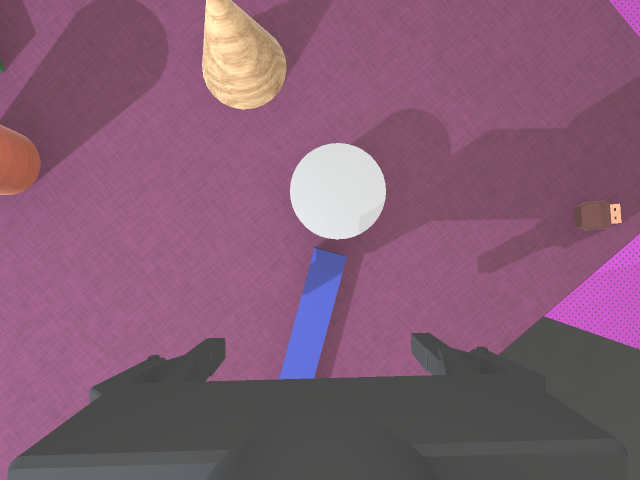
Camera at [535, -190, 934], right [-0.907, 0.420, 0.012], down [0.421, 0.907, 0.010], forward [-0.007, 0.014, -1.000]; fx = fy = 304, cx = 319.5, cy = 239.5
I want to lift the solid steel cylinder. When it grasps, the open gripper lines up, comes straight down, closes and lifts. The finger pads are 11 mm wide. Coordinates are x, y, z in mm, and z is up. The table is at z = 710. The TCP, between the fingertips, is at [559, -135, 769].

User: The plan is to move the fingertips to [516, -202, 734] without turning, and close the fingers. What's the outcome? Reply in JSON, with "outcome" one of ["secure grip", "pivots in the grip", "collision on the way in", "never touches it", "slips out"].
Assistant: {"outcome": "secure grip"}

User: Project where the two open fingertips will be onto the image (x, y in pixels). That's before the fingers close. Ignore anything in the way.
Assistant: [257, 208] and [411, 205]

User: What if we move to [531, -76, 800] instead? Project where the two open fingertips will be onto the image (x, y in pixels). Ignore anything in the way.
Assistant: [318, 467] and [543, 460]

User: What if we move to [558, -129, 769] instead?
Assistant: [231, 358] and [416, 353]

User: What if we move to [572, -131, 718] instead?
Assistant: [233, 335] and [374, 331]

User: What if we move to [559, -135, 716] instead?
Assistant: [247, 320] and [388, 317]

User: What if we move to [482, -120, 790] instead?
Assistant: [371, 325] and [582, 320]

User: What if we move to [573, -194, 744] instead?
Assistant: [175, 258] and [338, 254]
